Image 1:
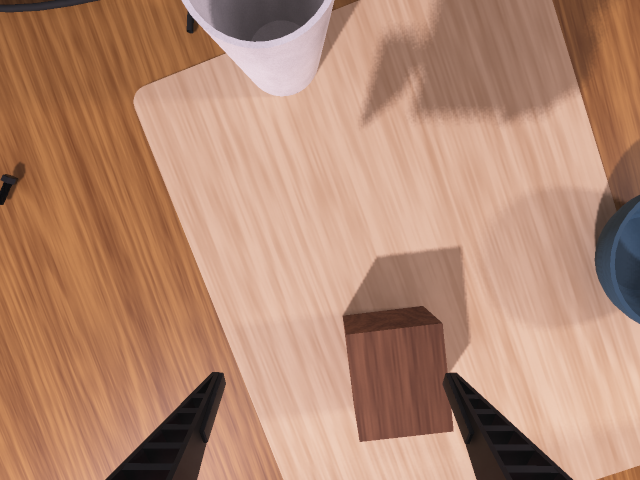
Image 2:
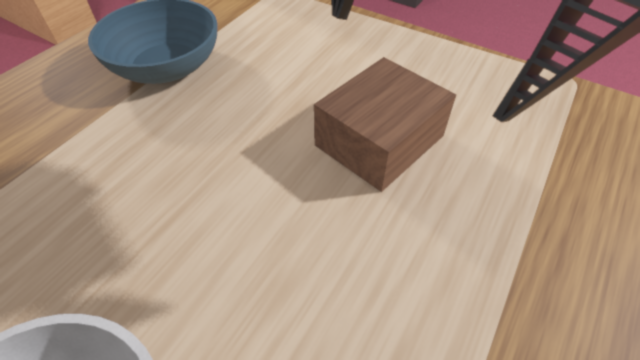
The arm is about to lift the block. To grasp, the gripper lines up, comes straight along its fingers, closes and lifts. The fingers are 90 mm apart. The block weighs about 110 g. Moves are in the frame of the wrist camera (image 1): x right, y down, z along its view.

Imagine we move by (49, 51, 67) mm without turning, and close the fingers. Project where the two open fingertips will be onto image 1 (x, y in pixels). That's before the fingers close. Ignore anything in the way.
(334, 410) and (477, 411)

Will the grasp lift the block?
No.

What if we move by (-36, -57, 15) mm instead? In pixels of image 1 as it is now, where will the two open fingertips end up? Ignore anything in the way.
(157, 240) and (352, 239)

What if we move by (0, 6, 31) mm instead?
(243, 362) and (418, 362)
